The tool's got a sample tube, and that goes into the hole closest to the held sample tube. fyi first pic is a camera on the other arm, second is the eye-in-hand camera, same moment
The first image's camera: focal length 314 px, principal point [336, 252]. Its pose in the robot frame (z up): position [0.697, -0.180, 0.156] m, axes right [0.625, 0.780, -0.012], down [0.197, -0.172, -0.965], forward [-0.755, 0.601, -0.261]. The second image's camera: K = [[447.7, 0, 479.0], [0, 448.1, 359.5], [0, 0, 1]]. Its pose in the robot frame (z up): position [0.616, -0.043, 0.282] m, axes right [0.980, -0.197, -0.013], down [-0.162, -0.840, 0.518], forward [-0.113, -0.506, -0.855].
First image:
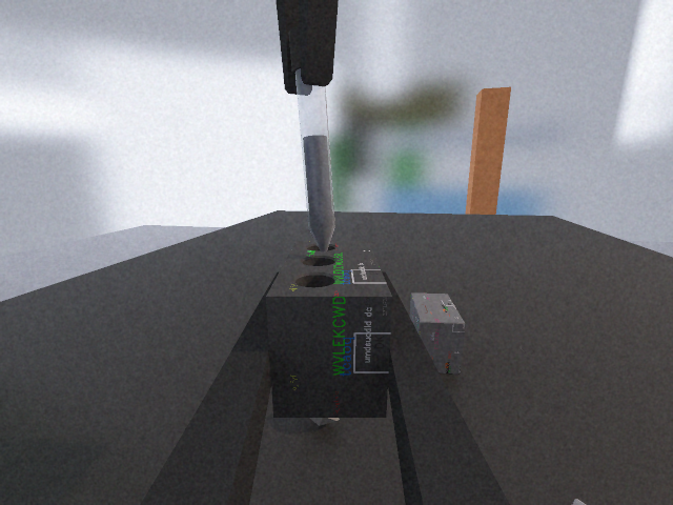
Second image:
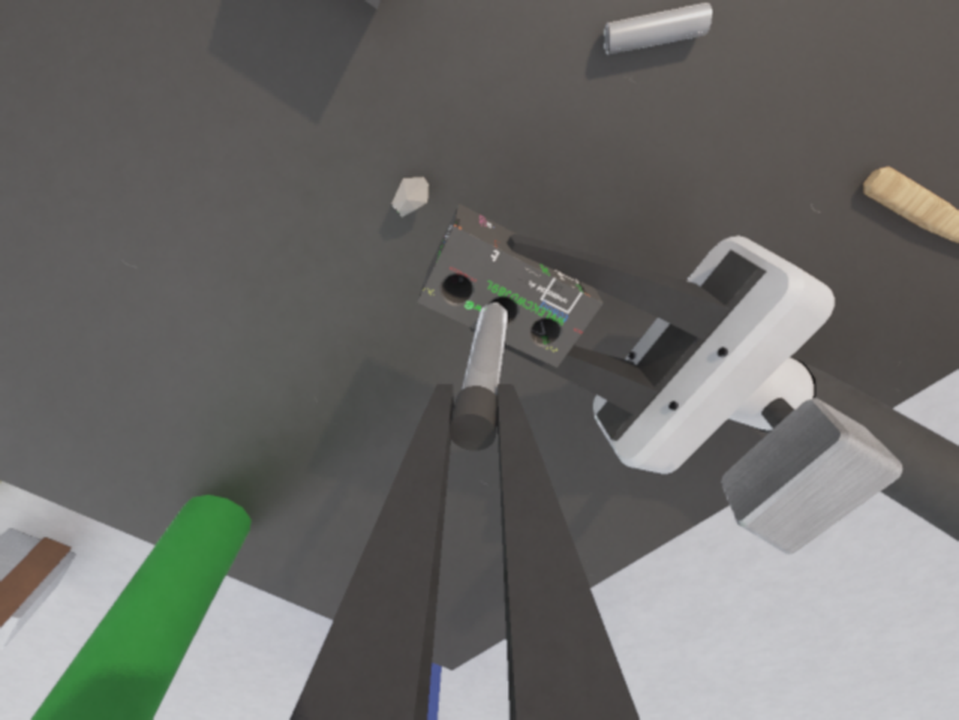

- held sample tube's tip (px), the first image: [323, 251]
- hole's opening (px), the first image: [318, 260]
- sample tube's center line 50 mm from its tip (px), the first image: [312, 107]
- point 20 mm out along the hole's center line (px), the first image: [317, 204]
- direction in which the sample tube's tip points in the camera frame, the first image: [0.07, 0.98, 0.19]
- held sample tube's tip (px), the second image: [495, 305]
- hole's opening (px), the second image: [502, 311]
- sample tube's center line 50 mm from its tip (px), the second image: [481, 380]
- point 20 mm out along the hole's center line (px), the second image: [504, 335]
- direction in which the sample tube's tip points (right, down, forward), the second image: [0.11, -0.53, 0.84]
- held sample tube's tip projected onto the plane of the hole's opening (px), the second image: [495, 303]
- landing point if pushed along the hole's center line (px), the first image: [323, 257]
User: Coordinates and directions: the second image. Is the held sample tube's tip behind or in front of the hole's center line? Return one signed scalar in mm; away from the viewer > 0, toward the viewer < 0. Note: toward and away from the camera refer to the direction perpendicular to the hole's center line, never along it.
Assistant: -4
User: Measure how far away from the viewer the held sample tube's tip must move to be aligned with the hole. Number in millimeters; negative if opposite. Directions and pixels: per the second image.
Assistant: 4
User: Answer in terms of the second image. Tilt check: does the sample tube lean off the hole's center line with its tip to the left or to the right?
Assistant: right
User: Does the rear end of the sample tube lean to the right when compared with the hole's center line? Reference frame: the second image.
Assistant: no
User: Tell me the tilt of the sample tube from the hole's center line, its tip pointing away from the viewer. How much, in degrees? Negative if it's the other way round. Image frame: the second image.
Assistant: -1
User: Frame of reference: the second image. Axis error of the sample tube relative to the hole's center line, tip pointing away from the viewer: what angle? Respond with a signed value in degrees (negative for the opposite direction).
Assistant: -1
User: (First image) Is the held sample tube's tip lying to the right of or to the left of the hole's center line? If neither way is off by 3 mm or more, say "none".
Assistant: none
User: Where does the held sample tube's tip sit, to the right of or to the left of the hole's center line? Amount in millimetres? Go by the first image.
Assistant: right, 2 mm
